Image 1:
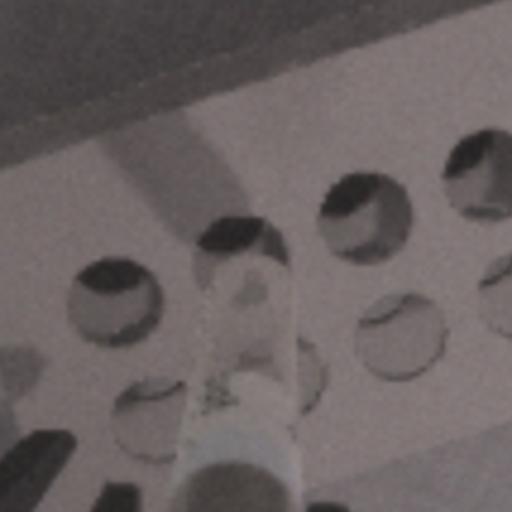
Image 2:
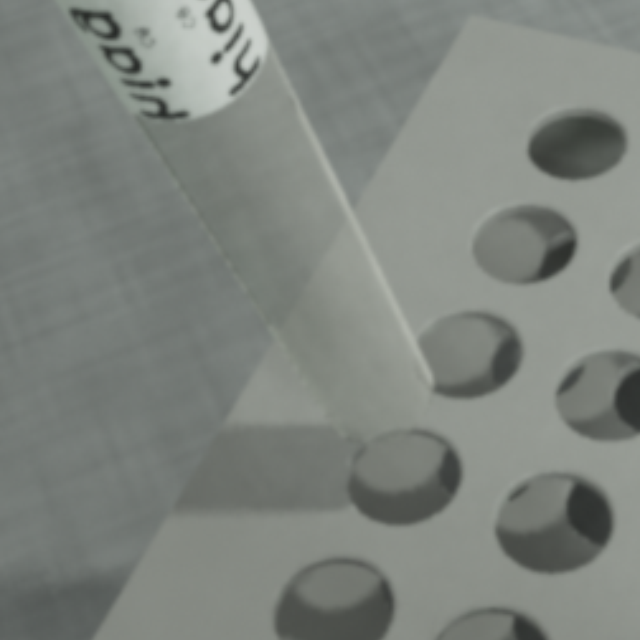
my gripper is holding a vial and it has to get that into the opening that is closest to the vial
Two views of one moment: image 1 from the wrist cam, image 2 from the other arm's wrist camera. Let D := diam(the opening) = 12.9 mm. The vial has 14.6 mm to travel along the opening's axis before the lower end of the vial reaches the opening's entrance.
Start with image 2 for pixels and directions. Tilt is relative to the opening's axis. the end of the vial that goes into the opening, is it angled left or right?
right

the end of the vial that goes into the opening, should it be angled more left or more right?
left

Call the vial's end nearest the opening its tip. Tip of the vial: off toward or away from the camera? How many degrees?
Away, 2°
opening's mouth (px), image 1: (240, 260)
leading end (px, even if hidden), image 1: (251, 295)
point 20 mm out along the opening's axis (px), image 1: (258, 308)
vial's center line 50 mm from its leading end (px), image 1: (240, 432)
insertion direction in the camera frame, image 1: [-0.08, -0.31, 0.95]
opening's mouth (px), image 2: (402, 474)
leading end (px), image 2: (381, 399)
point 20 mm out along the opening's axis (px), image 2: (372, 366)
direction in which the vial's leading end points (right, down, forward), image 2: [0.17, 0.44, 0.88]
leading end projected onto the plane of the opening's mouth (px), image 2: (402, 475)
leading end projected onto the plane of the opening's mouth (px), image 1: (239, 262)
